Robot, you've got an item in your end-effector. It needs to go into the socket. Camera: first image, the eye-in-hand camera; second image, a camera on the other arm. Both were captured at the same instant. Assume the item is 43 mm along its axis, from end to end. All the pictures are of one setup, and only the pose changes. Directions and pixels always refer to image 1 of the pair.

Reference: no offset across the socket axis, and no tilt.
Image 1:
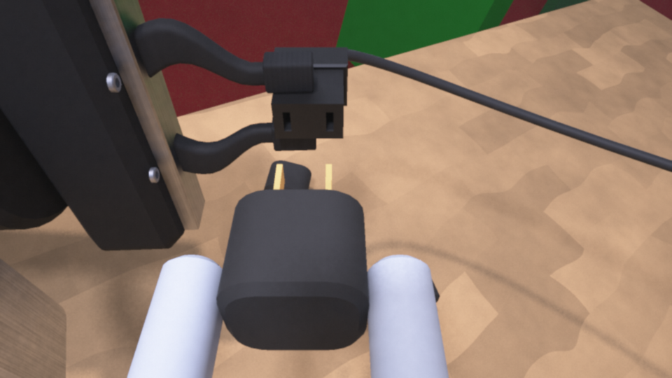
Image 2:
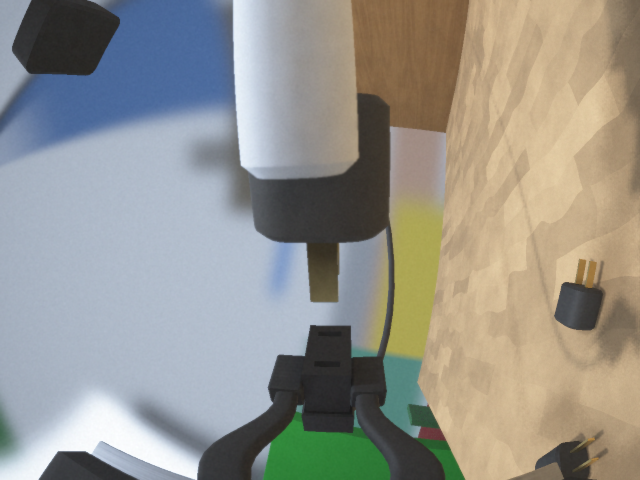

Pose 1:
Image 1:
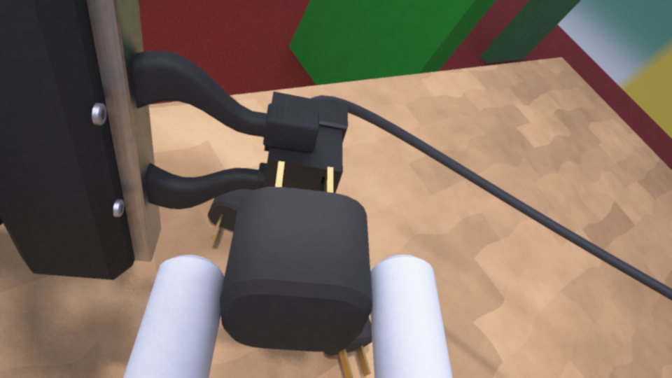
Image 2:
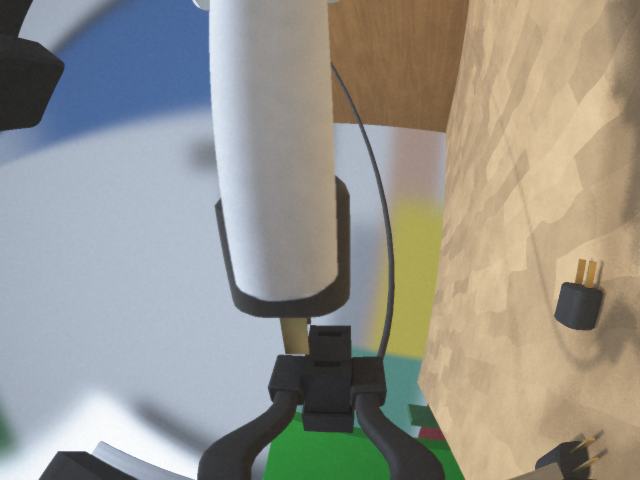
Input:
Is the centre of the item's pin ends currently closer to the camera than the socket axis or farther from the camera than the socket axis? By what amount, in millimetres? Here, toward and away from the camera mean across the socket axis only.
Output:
8.1 mm closer

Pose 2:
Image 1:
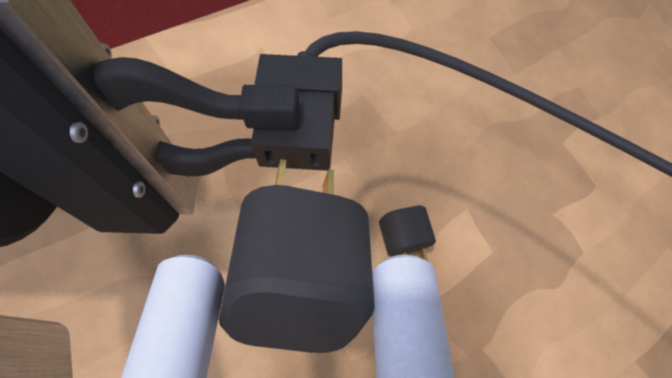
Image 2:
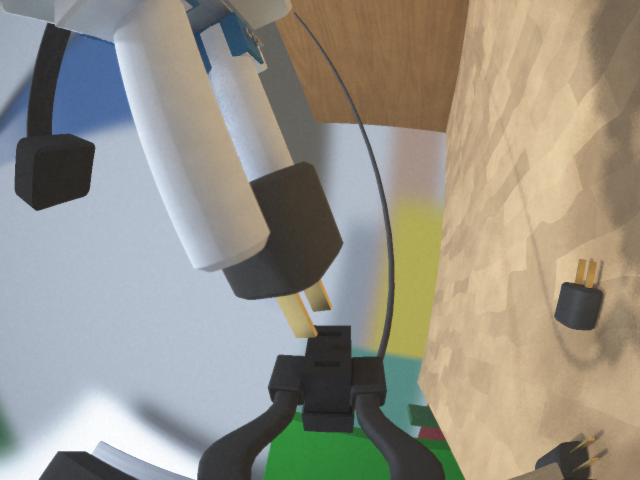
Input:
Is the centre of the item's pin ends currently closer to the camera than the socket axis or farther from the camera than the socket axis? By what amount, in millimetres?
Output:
4.5 mm closer

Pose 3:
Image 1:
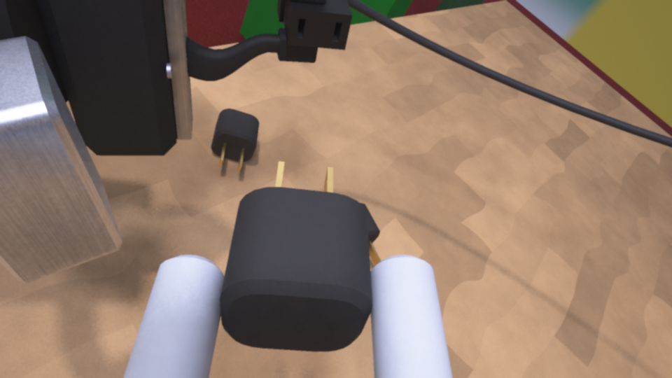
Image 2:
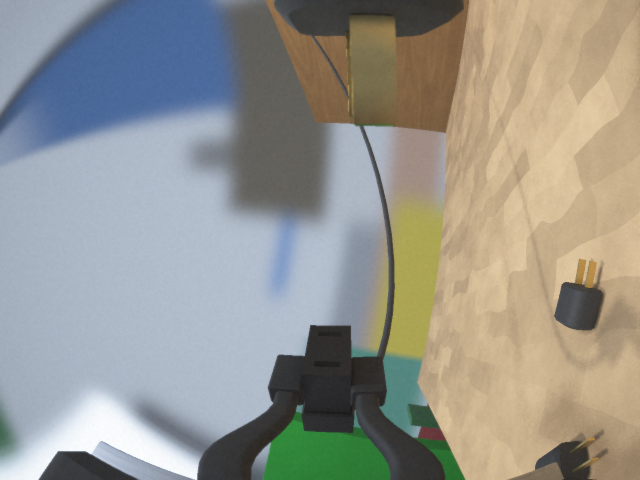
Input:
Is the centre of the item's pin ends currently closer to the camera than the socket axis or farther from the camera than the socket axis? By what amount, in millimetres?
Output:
5.8 mm farther

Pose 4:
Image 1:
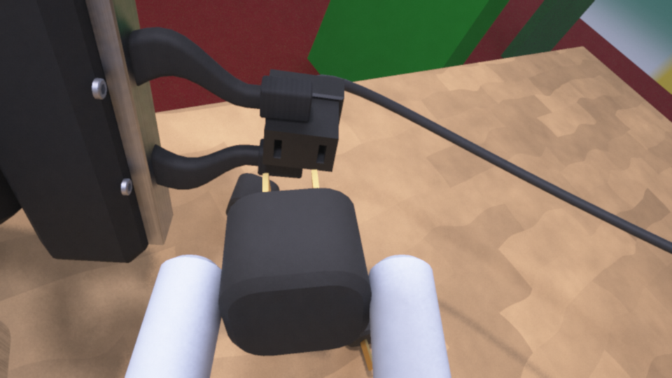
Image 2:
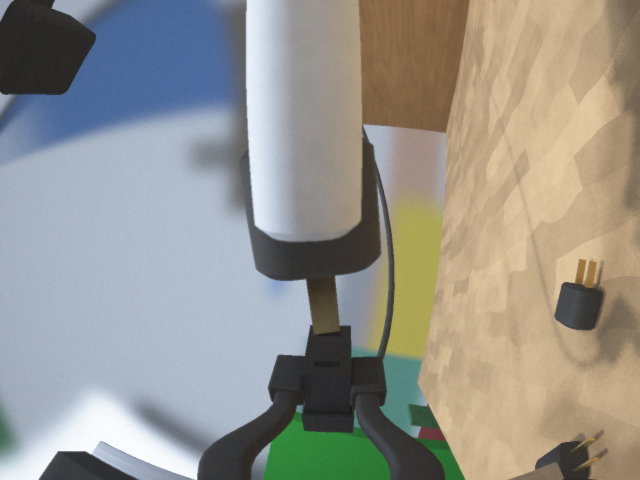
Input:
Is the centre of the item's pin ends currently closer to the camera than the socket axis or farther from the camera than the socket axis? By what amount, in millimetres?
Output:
0.6 mm closer

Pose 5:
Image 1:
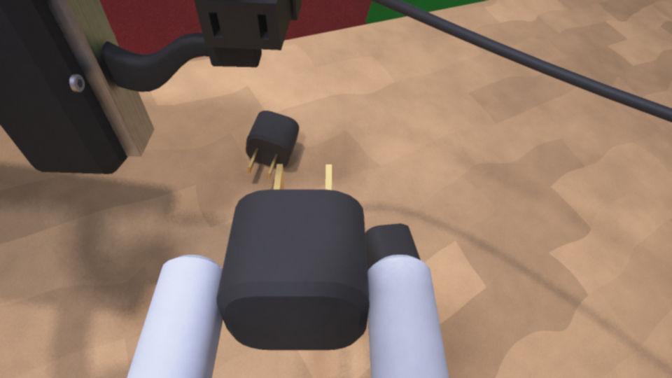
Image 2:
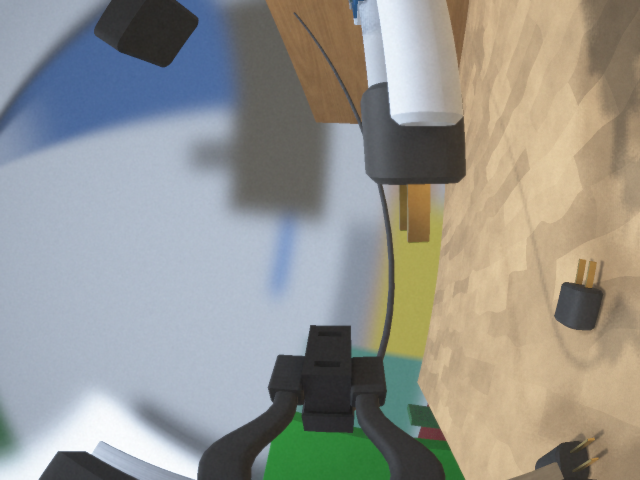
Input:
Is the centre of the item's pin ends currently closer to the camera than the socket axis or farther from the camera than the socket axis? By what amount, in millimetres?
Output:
17.7 mm farther
